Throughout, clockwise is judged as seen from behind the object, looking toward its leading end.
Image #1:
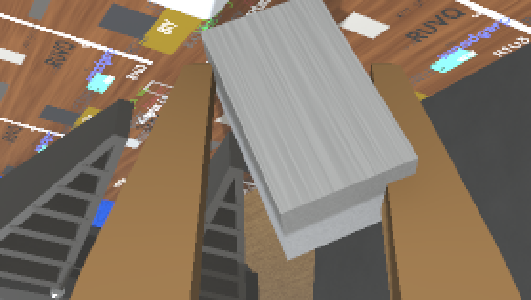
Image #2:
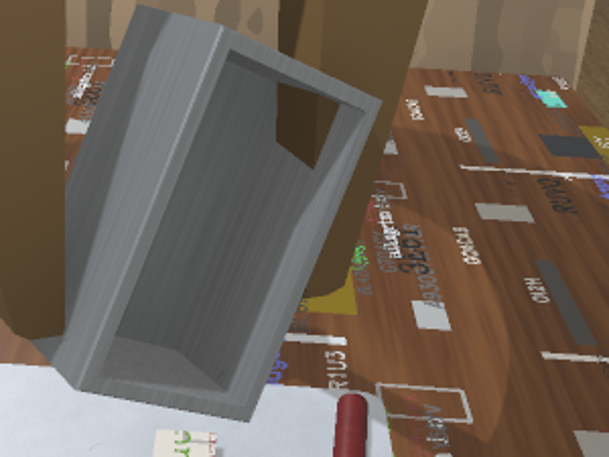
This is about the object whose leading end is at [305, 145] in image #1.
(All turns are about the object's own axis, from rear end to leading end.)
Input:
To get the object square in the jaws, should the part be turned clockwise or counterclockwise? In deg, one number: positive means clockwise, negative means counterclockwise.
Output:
+22

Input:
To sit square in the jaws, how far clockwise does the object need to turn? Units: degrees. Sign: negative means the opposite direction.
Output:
+22
